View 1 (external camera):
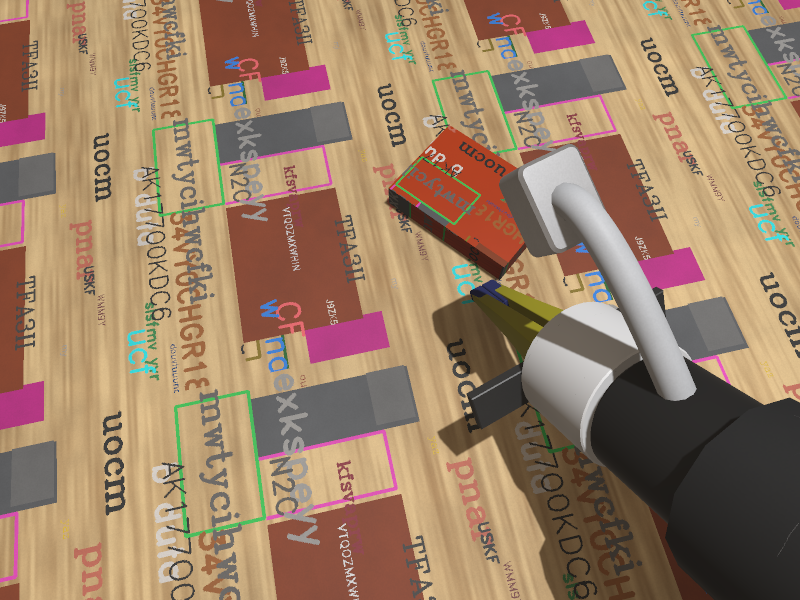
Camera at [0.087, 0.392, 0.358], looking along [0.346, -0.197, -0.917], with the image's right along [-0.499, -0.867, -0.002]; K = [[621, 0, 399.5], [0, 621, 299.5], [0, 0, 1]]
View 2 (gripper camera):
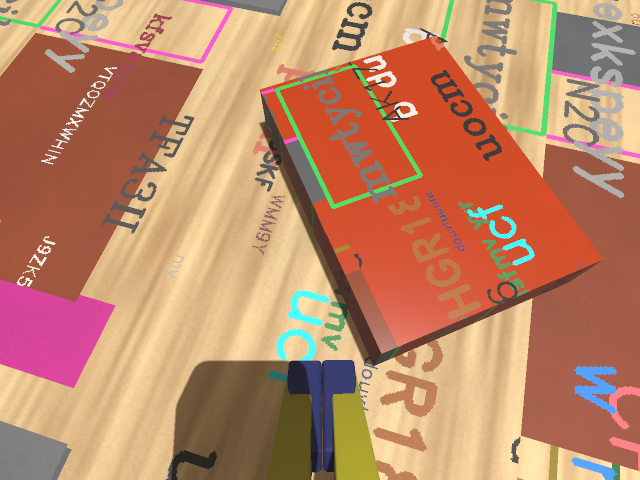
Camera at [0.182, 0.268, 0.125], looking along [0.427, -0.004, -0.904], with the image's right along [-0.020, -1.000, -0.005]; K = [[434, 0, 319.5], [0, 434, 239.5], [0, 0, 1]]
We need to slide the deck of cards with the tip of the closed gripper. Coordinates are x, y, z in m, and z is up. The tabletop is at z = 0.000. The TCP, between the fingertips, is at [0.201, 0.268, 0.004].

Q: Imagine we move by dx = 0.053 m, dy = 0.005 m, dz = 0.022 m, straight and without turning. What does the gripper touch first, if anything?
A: The deck of cards
